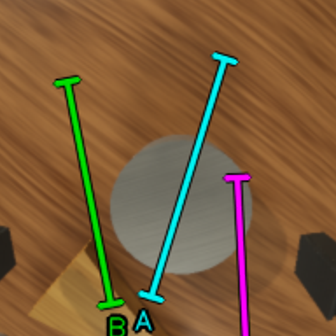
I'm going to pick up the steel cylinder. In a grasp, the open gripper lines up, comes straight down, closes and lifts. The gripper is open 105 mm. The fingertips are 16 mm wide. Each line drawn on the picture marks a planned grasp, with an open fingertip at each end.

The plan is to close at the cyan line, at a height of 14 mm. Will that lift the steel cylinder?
Yes.
